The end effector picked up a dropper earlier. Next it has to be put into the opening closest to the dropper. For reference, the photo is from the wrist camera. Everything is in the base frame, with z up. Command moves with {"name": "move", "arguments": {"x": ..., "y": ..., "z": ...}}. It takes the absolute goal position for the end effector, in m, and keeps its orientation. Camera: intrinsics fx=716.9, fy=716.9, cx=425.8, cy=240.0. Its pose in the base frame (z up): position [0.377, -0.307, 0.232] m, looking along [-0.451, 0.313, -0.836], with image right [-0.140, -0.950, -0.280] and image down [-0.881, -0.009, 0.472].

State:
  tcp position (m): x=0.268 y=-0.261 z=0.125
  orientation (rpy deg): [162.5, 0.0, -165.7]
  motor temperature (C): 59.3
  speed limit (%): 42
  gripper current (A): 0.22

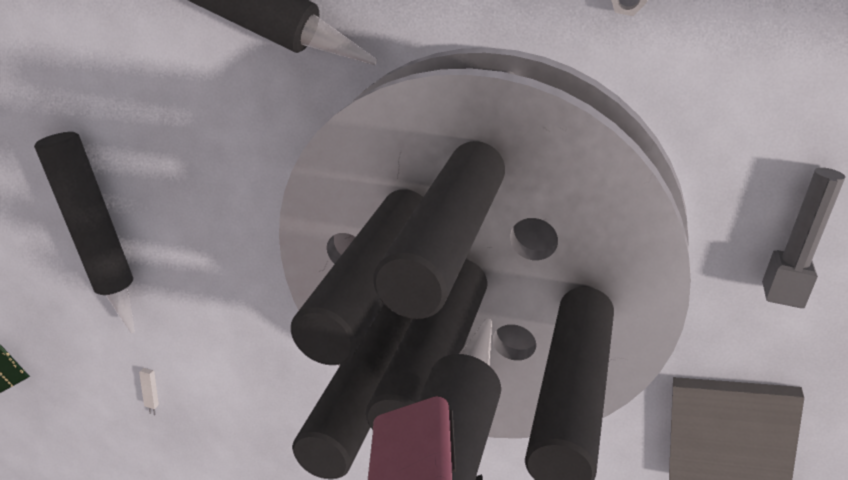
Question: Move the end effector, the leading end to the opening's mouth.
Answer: {"name": "move", "arguments": {"x": 0.270, "y": -0.267, "z": 0.081}}
